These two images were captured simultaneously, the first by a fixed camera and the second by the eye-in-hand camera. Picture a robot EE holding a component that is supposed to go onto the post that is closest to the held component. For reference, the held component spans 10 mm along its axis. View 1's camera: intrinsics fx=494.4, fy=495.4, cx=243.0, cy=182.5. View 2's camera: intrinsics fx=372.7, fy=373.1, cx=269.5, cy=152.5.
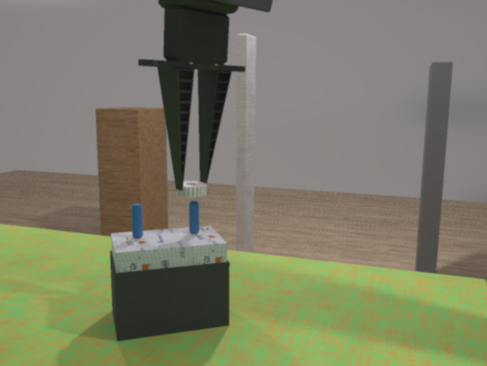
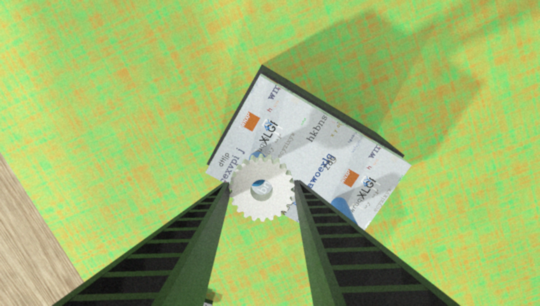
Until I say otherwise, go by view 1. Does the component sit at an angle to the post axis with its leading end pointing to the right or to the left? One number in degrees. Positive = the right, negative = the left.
-2.7
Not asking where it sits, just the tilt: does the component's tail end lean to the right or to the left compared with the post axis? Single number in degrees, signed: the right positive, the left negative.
2.7
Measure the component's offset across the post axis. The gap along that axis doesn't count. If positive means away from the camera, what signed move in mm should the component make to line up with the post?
+2.3 mm
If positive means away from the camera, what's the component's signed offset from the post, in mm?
-2.3 mm
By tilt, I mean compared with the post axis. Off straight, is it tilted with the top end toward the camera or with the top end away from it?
Top toward
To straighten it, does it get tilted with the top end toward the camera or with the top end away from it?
Top away
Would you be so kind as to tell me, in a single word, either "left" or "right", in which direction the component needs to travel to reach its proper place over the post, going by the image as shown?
right
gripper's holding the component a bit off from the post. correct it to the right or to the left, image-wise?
to the right
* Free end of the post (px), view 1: (193, 201)
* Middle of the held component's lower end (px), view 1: (191, 193)
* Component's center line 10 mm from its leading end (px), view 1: (191, 184)
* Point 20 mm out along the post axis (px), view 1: (193, 181)
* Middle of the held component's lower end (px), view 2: (262, 184)
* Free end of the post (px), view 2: (255, 178)
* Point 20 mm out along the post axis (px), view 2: (254, 193)
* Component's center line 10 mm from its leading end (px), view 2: (261, 190)
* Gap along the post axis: 8.4 mm
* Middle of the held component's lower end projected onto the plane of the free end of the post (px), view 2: (262, 178)
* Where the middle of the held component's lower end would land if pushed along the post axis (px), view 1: (191, 201)
